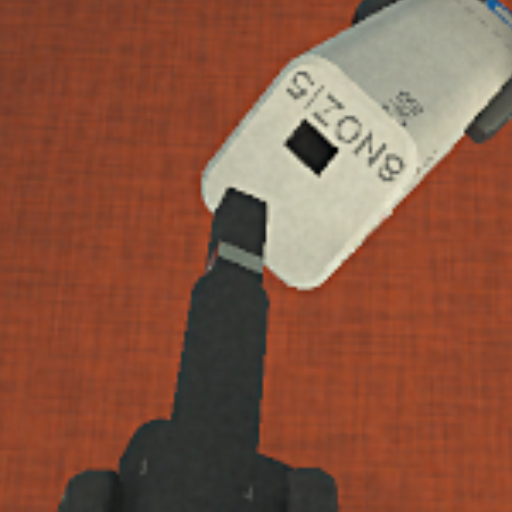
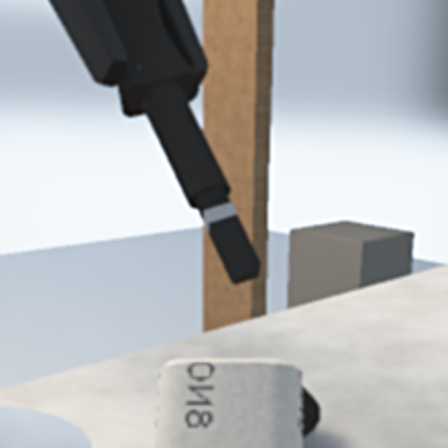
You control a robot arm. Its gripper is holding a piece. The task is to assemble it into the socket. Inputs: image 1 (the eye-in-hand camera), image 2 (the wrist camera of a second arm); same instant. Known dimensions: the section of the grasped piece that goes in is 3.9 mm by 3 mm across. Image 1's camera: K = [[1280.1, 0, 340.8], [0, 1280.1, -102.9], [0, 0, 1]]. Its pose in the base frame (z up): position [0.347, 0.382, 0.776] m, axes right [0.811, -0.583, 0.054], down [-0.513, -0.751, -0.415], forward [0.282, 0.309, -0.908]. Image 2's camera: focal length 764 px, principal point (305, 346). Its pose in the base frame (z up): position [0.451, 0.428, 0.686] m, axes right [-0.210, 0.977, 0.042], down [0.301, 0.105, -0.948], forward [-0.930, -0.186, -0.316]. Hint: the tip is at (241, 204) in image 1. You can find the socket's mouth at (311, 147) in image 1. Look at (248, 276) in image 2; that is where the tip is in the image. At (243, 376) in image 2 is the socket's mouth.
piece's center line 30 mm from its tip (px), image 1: (210, 467)
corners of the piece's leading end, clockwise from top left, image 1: (230, 186), (264, 200), (252, 222), (218, 208)
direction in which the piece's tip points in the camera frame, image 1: [0.00, -0.35, 0.94]
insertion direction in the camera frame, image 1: [0.34, -0.09, 0.94]
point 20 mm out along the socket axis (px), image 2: (247, 228)
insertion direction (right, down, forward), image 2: [0.00, 0.95, -0.32]
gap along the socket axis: 14 mm
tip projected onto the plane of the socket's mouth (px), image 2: (245, 380)
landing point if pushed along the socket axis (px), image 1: (300, 159)
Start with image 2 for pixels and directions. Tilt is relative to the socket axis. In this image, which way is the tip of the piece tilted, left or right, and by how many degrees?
Right, 25 degrees
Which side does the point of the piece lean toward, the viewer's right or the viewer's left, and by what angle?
The viewer's right, 25°
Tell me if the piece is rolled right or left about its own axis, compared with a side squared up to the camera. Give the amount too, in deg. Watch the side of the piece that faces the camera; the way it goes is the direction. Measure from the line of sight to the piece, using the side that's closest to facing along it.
Unclear from this view: somewhere between 8° left and 24° right. A closer look or another angle would help.
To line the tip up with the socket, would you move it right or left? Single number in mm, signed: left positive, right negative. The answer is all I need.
0
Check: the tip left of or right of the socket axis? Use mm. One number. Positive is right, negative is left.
0
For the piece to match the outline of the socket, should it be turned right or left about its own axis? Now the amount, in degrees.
left, 9°
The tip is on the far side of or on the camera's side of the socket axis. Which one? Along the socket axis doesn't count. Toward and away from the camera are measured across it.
far side
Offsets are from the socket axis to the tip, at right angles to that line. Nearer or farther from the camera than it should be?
farther
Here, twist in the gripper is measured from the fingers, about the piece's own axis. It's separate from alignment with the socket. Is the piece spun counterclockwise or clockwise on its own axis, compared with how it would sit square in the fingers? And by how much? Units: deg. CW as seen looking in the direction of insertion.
clockwise, 27°
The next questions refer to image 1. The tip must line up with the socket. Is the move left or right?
right
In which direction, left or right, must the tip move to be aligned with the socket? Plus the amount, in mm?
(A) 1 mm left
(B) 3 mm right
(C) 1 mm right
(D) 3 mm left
C
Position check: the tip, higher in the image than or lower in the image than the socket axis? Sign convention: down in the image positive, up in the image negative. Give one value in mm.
+1
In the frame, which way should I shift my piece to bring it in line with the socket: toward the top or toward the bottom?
top
